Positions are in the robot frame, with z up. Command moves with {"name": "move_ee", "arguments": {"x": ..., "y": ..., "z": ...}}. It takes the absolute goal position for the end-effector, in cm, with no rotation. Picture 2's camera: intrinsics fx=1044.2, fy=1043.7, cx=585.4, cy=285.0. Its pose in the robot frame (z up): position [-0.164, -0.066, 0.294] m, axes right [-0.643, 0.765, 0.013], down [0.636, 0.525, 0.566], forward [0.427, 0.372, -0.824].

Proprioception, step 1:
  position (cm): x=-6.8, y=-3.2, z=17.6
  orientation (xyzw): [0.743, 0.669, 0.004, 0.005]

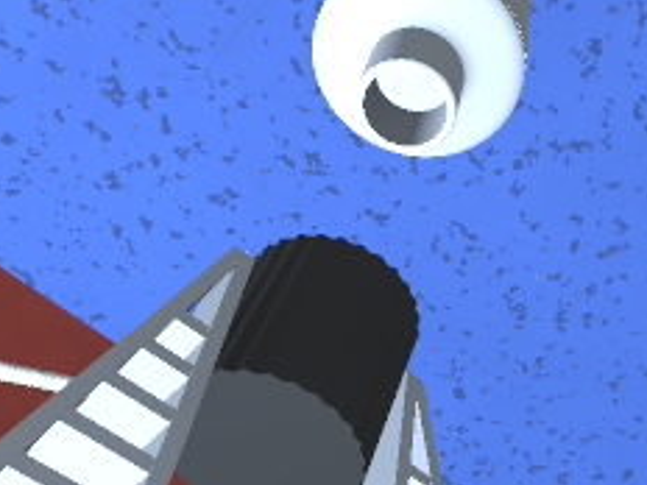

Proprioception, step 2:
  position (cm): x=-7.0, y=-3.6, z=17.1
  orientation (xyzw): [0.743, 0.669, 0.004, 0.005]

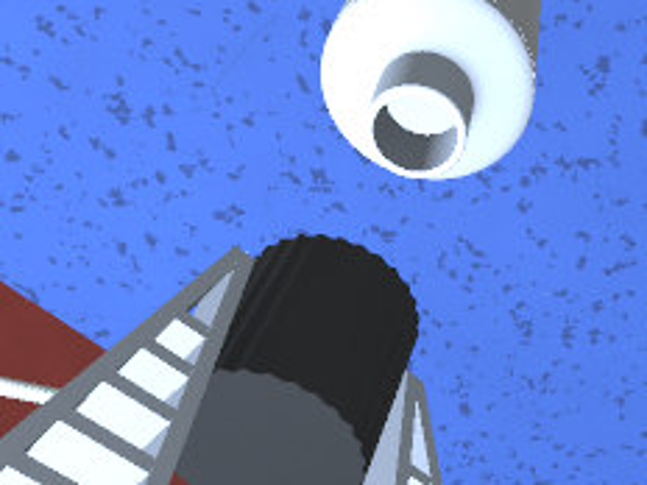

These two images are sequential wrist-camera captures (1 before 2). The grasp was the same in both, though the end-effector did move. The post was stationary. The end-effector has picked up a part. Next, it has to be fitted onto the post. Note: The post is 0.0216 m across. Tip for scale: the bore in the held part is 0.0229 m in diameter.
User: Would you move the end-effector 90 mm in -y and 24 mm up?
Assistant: {"name": "move_ee", "arguments": {"x": -7.0, "y": -12.6, "z": 19.5}}

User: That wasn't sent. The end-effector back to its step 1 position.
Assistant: {"name": "move_ee", "arguments": {"x": -6.8, "y": -3.2, "z": 17.6}}

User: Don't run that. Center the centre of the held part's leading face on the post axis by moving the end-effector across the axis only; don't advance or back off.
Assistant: {"name": "move_ee", "arguments": {"x": -6.9, "y": -3.0, "z": 17.1}}
